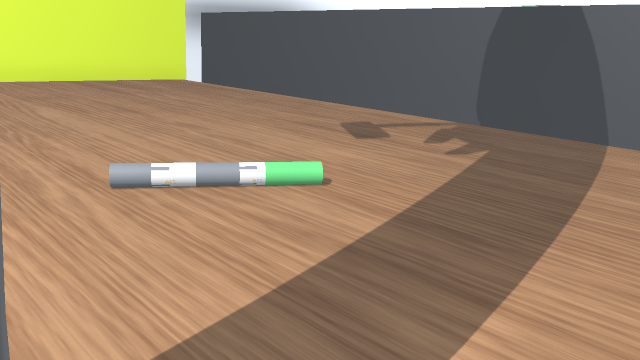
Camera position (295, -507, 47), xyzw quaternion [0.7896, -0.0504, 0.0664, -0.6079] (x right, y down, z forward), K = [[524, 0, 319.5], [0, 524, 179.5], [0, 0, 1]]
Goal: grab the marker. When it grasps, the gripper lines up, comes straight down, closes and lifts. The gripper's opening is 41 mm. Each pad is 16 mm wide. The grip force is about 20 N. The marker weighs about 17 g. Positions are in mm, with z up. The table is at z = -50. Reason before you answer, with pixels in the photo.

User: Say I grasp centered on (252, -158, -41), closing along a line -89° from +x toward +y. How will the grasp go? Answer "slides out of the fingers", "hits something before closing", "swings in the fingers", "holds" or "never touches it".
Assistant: Open fingertips: (169, 166) and (163, 181)
Their height above the table: 9 mm
Way in: clear.
The fingers overlap it by 7 mm from their tips.
Width at the pads: 16 mm
Once gripped, the pads press on it about 5° from head-on.
Weight: about 17 g
Center of mass: (220, 174), 36 mm horizontally from the middle of where it's gripped
The pads can hold that.
Answer: holds
